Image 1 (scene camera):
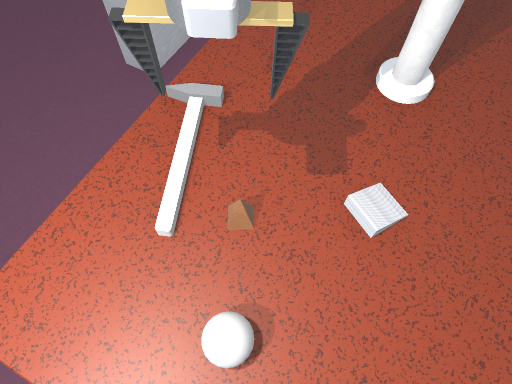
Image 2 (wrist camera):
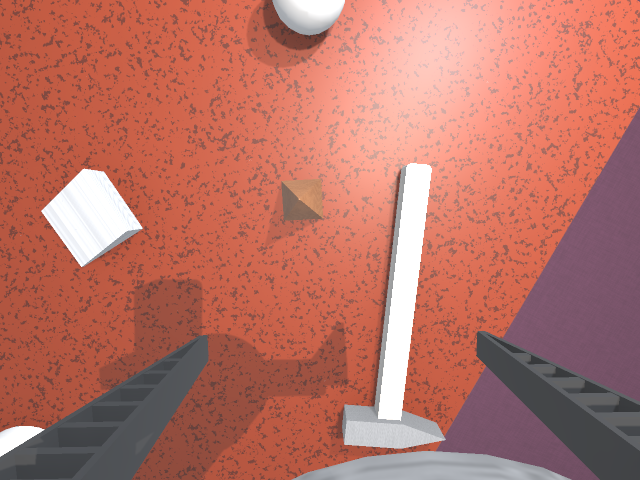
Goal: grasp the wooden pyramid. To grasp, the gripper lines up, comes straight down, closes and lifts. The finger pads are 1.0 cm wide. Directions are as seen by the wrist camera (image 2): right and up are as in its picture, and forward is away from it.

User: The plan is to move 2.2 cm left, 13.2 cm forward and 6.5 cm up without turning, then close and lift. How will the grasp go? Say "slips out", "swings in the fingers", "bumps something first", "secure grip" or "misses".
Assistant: secure grip

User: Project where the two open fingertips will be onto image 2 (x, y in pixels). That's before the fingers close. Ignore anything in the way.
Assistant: [237, 211] and [370, 209]

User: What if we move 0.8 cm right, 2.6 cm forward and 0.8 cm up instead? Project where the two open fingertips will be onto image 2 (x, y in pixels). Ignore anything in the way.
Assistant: [243, 312] and [466, 308]

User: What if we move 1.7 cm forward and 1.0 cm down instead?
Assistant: [221, 357] and [458, 353]

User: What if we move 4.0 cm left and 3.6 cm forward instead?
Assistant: [151, 324] and [362, 320]

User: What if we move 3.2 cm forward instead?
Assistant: [230, 325] and [445, 322]

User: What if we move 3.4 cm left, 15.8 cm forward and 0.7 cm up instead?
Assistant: [230, 279] and [351, 278]

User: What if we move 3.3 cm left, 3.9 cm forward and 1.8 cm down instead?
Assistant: [169, 357] and [375, 353]

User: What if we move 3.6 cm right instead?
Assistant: [301, 347] and [569, 343]

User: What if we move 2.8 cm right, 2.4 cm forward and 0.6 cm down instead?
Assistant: [285, 343] and [512, 339]
